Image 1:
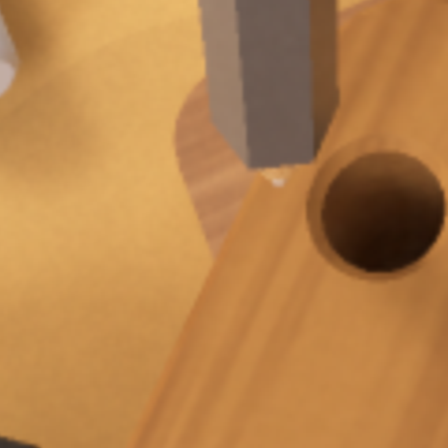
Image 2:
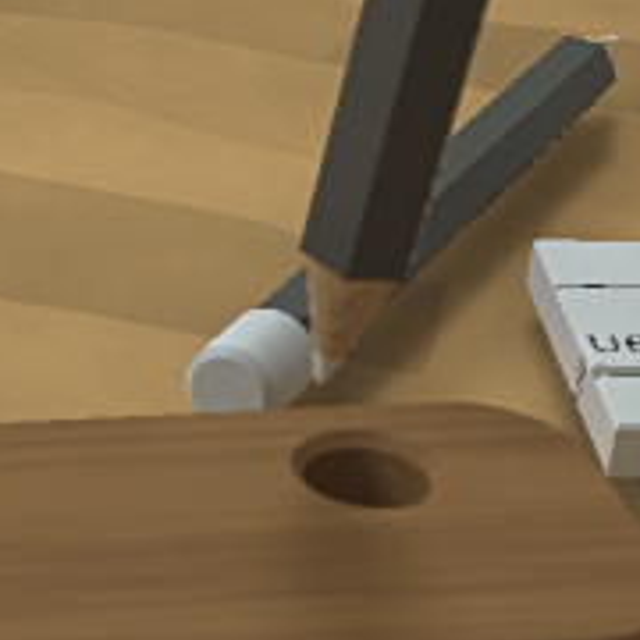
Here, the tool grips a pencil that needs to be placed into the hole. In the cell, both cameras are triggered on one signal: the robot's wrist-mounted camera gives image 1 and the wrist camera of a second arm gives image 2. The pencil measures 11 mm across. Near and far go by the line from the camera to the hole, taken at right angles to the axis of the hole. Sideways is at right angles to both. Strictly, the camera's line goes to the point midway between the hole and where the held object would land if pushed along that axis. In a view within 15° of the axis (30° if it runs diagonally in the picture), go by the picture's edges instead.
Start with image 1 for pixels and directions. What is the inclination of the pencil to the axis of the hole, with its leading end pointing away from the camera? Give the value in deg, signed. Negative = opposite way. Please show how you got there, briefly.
Leading end at (279, 179)
30 mm back along its center line: (270, 37)
If it were straight, that would be at (208, 36)
The difference has a component of 25.7 px nearer to the camera
At about 11.14 px/mm, that's 25.7 / 11.14 = 2.3 mm
Its rear end leans asin(2.3 / 30) = 4° that way, so its leading end points further from the camera
Answer: 4

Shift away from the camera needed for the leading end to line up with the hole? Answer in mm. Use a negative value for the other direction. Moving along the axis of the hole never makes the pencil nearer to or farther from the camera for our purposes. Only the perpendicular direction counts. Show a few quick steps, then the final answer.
Image 1: leading end at (279, 179), hole at (381, 205)
Image 2: leading end at (321, 379), hole at (368, 468)
Let g be the gap along the axis, d the offset away from image 1's camera, and s the offset to the right in image 1
s ≈ -7.3 mm
In image 1 it looks 5.8 mm out along the axis: 0.4 g + 0.92 d + 0.03 s = 5.8
In image 2 it looks 7.5 mm out along the axis: 0.87 g + 0.47 d - 0.17 s = 7.5
Solving: g = 4.8 mm, d = 4.5 mm
Answer: -4.5

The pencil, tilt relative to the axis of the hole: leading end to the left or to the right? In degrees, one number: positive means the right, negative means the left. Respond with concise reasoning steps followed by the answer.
Leading end at (279, 179)
30 mm back along its center line: (270, 37)
If it were straight, that would be at (208, 36)
The difference has a component of 56.5 px to the right
At about 12.49 px/mm, that's 56.5 / 12.49 = 4.5 mm
Its rear end leans asin(4.5 / 30) = 9° that way, so its leading end points to the left
Answer: -9

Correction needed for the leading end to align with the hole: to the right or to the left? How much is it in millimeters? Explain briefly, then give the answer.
Leading end at (279, 179), hole at (381, 205)
Gap along the axis ≈ 4.8 mm
Pushed straight in, it lands at (289, 199)
Its miss has a component of 81.2 px to the left
Scale that way ≈ 11.08 px/mm
Offset = 81.2 / 11.08 = 7.3 mm
Answer: Right, 7.3 mm
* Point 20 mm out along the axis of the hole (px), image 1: (343, 116)
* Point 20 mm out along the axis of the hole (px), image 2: (397, 270)
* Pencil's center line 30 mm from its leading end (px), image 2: (399, 101)
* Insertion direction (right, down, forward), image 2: [0.01, 0.85, 0.52]
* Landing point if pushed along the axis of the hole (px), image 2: (315, 424)

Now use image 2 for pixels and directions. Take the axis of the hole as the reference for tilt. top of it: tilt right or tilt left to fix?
left

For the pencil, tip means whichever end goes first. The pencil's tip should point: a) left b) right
b

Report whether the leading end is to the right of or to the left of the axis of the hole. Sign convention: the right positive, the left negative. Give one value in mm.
-5.2

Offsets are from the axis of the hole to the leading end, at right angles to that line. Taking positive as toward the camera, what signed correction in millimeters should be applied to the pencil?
+6.8 mm

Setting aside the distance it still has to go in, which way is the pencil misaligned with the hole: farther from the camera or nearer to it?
Farther
